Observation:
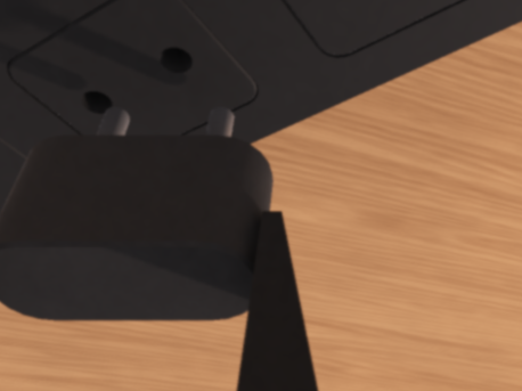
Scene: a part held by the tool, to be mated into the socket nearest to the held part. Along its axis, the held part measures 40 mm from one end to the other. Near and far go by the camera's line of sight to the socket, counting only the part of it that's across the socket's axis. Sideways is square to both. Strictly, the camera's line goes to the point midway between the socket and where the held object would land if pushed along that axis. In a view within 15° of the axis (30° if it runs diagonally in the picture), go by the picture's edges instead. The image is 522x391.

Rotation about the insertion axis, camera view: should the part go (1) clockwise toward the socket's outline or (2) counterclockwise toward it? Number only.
2
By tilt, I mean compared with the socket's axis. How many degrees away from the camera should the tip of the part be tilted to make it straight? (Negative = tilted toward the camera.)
-6°
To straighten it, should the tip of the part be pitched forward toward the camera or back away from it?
The tip should be pitched forward toward the camera.
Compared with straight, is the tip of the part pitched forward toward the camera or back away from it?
The tip is pitched back away from the camera.
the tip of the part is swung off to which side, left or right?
right
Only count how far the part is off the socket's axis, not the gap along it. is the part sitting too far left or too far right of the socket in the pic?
too far right
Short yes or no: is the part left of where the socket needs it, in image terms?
No
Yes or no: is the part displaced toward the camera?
No
